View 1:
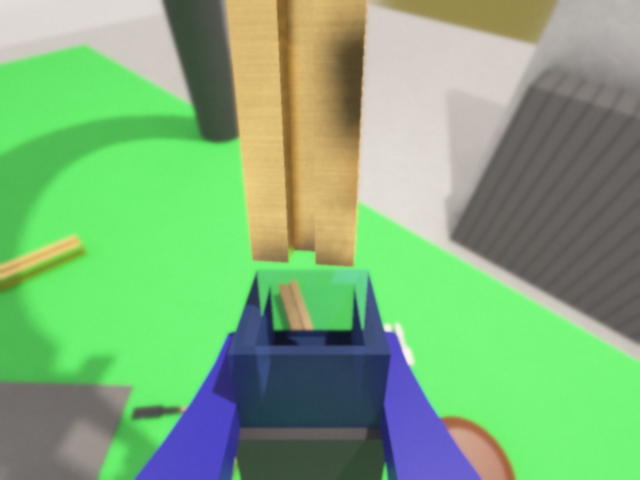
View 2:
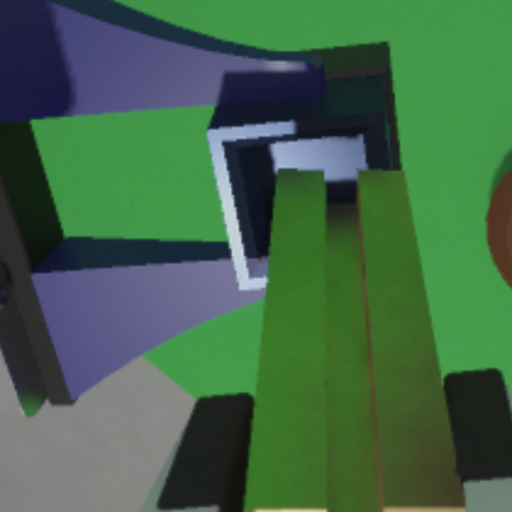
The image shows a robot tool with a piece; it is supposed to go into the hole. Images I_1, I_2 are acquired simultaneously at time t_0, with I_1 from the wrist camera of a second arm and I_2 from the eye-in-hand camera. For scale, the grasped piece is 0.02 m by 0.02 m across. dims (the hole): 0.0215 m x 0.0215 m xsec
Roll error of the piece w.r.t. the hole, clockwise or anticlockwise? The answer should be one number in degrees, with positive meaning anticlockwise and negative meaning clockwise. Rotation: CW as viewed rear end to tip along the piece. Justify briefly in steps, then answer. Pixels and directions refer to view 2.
Across its tip, its midline runs from (279, 228) to (402, 229)
Matched to the hole, that would run from (280, 235) to (401, 221)
So it's rolled about 8° clockwise
=> -8

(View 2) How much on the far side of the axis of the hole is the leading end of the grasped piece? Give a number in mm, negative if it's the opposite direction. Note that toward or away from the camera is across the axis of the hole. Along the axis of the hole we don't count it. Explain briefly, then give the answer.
View 2: tip at (341, 228), hole at (308, 205)
View 1: tip at (310, 242), hole at (311, 303)
Let g be the gap along the axis, d the offset away from view 2's camera, and s the offset to the right in view 2
s ≈ 5.8 mm
In view 2 it looks 3.0 mm out along the axis: 0.38 g + 0.92 d - 0.04 s = 3.0
In view 1 it looks 13.2 mm out along the axis: 0.79 g - 0.16 d + 0.59 s = 13.2
Solving: g = 12.1 mm, d = -1.5 mm
=> -1.5

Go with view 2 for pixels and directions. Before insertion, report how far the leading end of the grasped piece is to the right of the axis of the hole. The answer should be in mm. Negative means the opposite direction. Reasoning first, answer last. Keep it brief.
Tip at (341, 228), hole at (308, 205)
Gap along the axis ≈ 12.1 mm
Pushed straight in, it lands at (342, 200)
Its miss has a component of 33.8 px to the right
Scale that way ≈ 5.82 px/mm
Offset = 33.8 / 5.82 = 5.8 mm
=> 5.8

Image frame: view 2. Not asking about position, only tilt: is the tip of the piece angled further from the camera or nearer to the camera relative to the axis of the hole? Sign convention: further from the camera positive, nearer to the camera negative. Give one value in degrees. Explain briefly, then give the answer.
If it were straight, the piece would be seen about 23° from end-on
It's seen about 23° from end-on
Its rear end leans 23 - 23 = 0°
=> 0

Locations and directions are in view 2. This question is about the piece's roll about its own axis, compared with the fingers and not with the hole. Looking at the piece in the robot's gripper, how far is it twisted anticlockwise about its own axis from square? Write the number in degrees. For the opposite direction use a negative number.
-8

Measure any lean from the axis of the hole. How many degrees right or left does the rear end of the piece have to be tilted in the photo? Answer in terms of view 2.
2° left.

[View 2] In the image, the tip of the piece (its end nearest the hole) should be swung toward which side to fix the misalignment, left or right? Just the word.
right
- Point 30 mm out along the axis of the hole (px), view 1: (309, 169)
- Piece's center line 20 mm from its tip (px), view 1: (308, 150)
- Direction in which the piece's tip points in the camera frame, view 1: [0.00, 0.91, 0.41]
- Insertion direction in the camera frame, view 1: [0.00, 0.90, 0.44]
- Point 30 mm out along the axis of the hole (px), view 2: (298, 282)
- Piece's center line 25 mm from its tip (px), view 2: (343, 297)
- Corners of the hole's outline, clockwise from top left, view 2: (235, 151), (362, 138), (377, 255), (257, 267)
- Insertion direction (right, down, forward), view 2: [-0.03, -0.57, 0.82]
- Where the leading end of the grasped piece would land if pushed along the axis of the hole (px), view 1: (310, 287)
